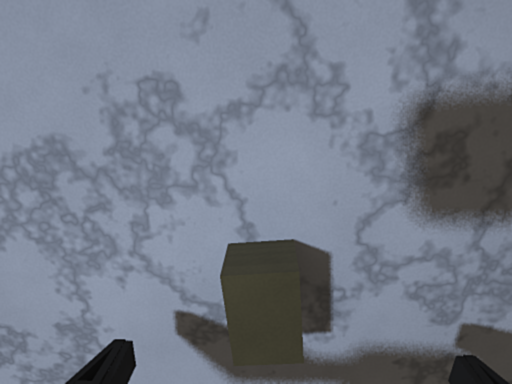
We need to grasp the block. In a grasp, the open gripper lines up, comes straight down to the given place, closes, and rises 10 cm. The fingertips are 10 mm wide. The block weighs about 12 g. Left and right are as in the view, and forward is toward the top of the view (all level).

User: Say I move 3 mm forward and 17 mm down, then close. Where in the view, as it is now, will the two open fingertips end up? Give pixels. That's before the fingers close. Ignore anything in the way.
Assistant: (152, 307) and (425, 319)

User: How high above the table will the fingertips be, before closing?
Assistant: 2 mm

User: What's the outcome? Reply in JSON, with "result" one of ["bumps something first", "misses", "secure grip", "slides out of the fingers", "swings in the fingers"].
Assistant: {"result": "secure grip"}
